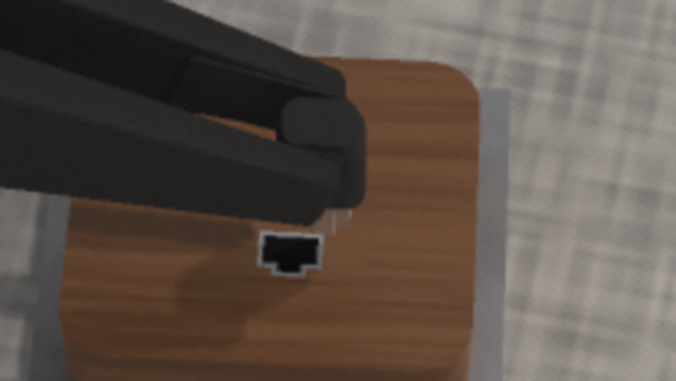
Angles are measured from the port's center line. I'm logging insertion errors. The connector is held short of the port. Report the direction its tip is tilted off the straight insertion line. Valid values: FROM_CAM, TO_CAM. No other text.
FROM_CAM

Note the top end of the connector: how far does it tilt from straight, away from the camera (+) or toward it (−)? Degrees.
-8°

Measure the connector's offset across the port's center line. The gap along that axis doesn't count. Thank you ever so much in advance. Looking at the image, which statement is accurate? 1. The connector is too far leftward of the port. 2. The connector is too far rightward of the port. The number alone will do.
2
